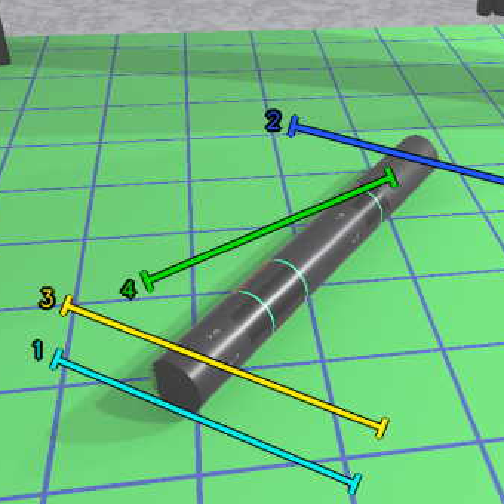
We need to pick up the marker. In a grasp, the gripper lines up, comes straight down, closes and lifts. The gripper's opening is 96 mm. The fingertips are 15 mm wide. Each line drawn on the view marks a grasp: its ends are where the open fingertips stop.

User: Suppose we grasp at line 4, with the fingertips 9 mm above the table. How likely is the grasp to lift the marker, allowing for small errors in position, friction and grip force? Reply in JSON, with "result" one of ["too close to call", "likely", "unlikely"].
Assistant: {"result": "unlikely"}
